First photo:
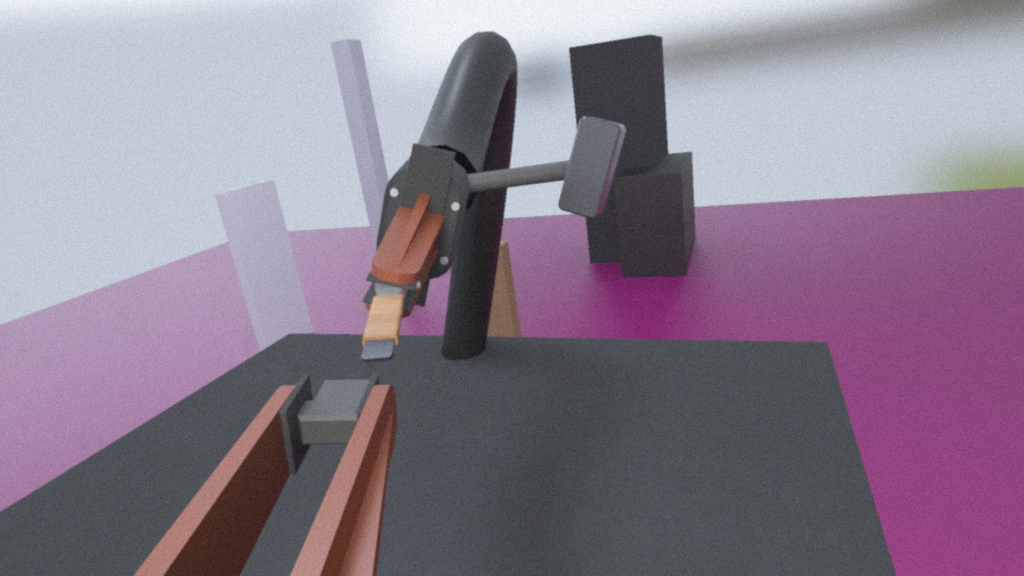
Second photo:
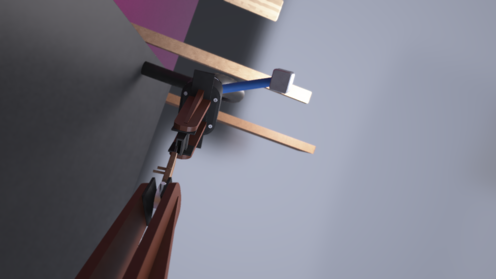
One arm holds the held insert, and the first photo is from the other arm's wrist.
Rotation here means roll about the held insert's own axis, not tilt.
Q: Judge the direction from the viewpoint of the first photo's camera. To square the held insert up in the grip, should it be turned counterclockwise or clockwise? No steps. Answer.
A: clockwise
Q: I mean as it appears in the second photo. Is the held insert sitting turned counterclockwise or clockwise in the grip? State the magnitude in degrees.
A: 16 deg clockwise
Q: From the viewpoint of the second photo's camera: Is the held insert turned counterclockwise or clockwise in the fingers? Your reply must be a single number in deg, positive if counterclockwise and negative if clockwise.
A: -16
